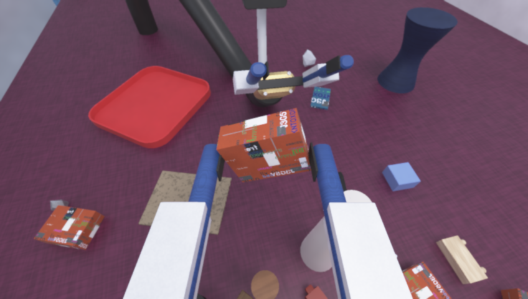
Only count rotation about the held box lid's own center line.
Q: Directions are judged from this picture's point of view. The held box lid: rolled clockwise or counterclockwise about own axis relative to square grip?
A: Counterclockwise
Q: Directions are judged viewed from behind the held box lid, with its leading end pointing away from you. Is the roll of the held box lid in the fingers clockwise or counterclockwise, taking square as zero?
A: Counterclockwise
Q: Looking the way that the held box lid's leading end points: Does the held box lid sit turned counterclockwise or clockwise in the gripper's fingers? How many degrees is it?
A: Counterclockwise, 18 degrees
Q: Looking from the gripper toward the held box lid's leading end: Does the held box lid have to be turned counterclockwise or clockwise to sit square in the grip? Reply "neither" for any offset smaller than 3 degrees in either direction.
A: Clockwise
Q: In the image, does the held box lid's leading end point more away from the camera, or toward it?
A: Away
